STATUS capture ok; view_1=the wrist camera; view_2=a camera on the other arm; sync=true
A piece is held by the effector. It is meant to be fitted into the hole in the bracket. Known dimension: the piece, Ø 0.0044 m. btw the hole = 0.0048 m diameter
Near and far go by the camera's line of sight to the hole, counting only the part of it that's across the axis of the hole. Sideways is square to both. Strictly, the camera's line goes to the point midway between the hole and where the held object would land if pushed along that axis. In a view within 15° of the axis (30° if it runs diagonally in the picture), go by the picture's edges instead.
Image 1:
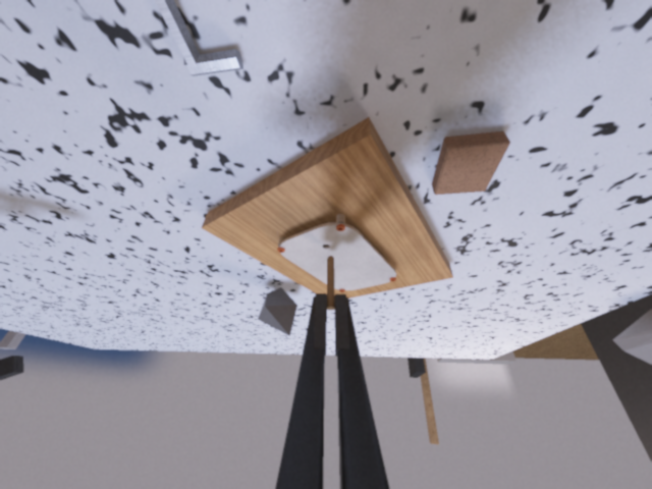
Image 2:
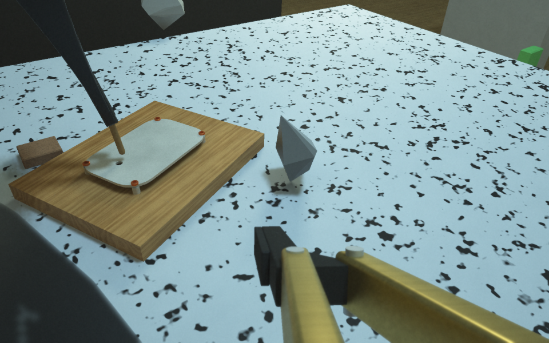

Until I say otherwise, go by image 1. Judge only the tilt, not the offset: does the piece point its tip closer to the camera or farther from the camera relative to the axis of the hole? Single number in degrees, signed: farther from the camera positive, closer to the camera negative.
7
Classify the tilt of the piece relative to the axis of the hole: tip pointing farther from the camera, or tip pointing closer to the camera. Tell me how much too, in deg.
7° farther
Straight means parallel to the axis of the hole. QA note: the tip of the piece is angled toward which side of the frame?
Left
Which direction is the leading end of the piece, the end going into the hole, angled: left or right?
left
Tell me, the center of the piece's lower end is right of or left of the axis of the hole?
right
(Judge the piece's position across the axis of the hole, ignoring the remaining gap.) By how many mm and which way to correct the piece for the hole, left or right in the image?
3.2 mm left
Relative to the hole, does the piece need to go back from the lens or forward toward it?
Forward toward the lens, 4.2 mm.
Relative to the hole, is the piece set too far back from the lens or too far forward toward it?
Too far back from the lens, 4.2 mm.
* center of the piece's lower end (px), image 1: (330, 256)
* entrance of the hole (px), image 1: (326, 246)
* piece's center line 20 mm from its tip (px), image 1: (330, 283)
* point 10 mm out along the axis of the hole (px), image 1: (325, 260)
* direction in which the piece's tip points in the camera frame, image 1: [0.01, -0.77, 0.64]
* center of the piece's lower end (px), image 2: (123, 154)
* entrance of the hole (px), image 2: (118, 162)
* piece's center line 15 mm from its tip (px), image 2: (116, 136)
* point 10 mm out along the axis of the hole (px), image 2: (116, 151)
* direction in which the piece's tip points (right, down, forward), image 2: [0.09, 0.79, 0.60]
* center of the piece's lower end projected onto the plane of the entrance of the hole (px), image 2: (124, 159)
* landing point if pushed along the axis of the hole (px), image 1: (331, 250)
